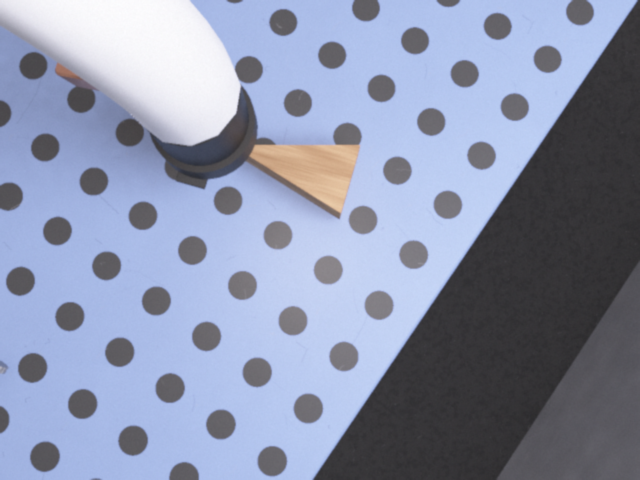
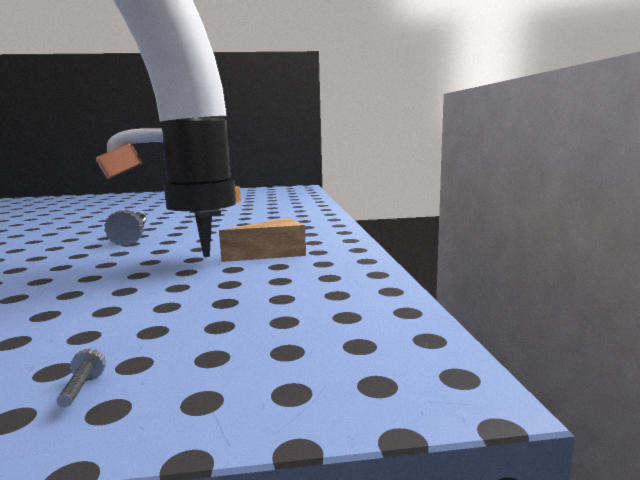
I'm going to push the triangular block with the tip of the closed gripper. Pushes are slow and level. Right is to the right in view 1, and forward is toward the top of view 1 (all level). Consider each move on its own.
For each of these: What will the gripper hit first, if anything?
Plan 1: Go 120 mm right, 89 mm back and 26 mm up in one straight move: The triangular block
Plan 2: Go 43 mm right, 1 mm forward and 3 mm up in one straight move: The triangular block
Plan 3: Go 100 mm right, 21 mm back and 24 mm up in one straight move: The triangular block
